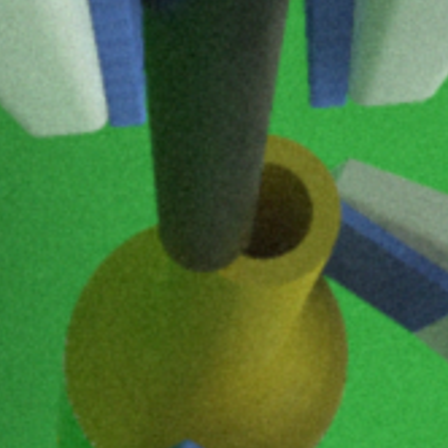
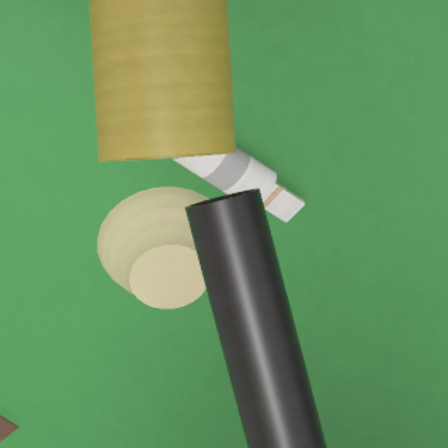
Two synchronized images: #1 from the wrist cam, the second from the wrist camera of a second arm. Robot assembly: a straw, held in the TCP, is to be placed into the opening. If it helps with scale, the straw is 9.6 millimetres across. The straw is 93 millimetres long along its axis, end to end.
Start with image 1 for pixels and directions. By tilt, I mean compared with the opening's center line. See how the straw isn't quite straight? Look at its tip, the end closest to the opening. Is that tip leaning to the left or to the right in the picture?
Right
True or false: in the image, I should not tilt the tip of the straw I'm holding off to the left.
False
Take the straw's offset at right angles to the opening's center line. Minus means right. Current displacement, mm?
5.1 mm
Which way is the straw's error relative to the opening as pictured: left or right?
Left
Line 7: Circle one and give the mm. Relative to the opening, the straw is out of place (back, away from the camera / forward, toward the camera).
Forward, toward the camera, 5.8 mm
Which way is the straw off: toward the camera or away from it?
Toward the camera, 5.8 mm.
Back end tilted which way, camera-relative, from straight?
Toward the camera.
